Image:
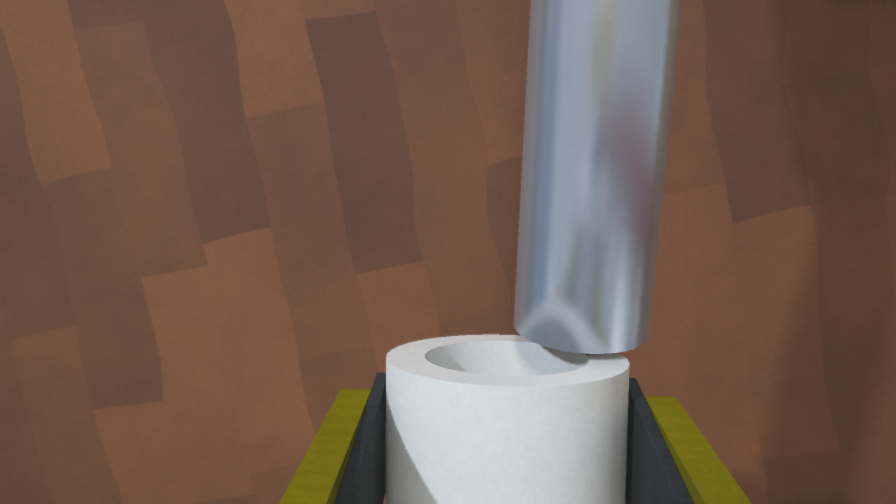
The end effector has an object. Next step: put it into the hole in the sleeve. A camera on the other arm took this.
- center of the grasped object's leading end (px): (580, 327)
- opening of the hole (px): (506, 356)
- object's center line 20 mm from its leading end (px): (589, 205)
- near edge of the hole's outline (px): (501, 375)
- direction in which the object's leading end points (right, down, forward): [-0.03, 0.97, 0.26]
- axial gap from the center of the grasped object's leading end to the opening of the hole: 0.34 cm
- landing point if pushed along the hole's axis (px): (579, 348)
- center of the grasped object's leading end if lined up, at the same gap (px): (506, 334)
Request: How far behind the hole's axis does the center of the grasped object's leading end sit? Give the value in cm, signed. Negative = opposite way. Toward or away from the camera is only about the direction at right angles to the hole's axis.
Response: 0.82
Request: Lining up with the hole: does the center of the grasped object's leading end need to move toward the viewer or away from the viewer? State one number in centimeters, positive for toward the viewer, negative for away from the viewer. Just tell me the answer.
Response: 0.82
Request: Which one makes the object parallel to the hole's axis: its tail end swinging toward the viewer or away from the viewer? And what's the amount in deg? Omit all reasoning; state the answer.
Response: away, 11 degrees
